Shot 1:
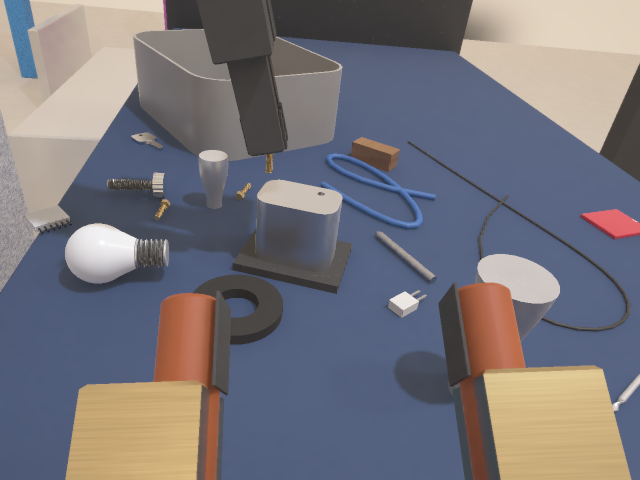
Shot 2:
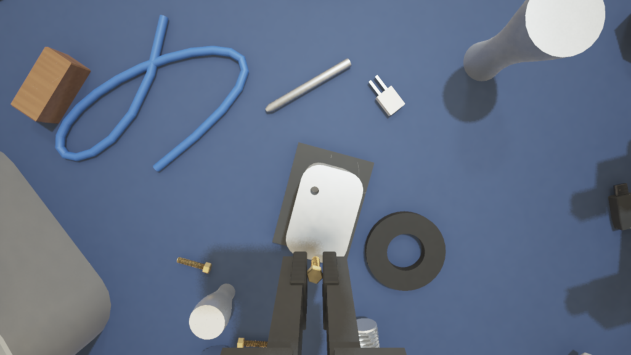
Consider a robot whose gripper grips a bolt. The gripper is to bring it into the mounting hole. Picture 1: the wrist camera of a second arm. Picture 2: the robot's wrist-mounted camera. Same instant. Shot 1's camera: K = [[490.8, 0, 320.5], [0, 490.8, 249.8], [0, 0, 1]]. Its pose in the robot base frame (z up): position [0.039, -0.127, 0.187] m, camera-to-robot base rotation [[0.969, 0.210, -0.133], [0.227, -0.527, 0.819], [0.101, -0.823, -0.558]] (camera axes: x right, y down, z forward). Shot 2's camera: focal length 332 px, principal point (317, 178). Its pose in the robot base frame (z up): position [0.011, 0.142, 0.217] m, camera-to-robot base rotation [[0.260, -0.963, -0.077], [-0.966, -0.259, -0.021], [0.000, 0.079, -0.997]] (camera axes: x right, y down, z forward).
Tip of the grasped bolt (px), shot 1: (268, 171)
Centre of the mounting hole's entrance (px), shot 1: (321, 193)
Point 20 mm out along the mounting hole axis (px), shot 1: (324, 163)
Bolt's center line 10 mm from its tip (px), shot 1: (269, 156)
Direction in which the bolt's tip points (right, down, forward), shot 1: [-0.12, 0.83, 0.55]
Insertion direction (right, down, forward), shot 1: [-0.10, 0.82, 0.56]
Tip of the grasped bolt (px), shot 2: (315, 260)
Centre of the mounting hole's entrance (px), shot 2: (314, 190)
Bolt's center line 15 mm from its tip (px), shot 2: (315, 270)
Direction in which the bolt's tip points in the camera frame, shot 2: [0.01, -0.06, 1.00]
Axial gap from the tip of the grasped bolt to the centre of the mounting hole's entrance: 12.2 mm
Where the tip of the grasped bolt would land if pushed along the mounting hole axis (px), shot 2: (315, 252)
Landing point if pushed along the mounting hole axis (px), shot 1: (267, 190)

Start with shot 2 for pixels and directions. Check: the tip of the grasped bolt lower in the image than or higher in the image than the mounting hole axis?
Lower

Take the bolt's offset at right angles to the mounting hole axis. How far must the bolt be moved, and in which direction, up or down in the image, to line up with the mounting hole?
32.4 mm up

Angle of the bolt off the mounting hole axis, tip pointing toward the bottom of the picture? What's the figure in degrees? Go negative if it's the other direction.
1
